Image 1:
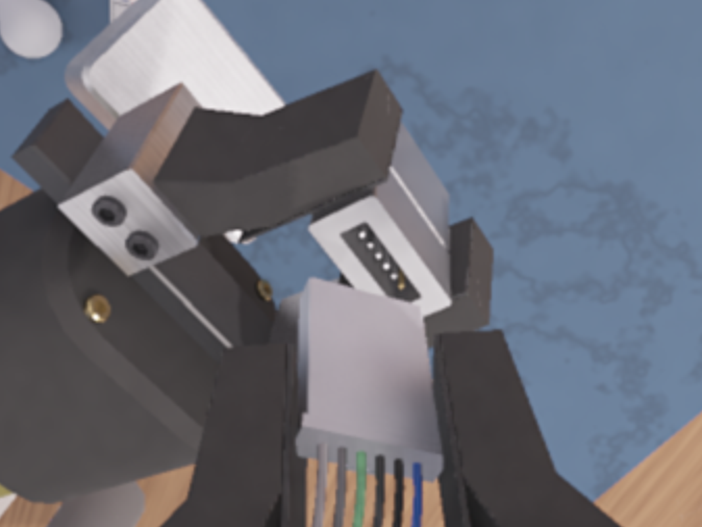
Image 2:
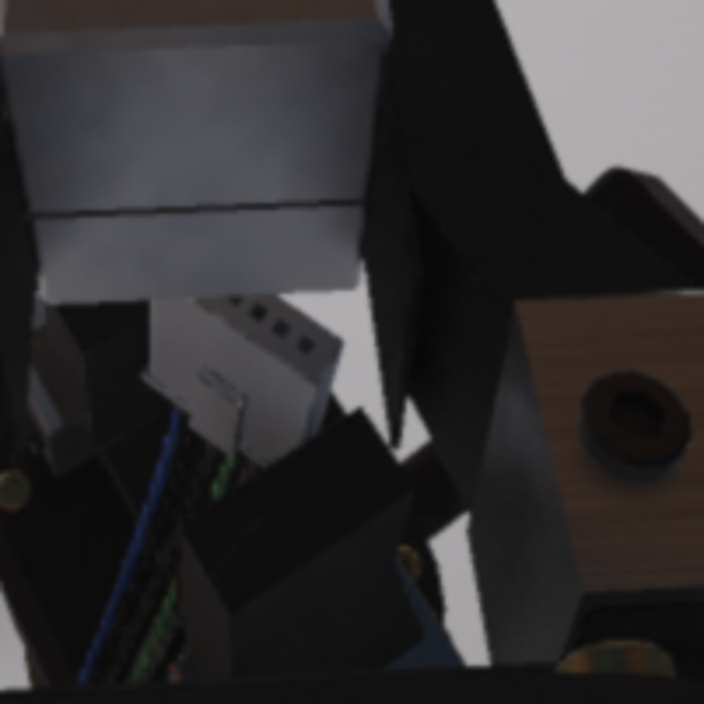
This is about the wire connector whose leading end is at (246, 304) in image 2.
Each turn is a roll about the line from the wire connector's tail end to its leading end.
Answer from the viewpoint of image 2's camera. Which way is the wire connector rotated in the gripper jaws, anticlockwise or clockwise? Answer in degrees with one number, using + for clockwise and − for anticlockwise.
-23
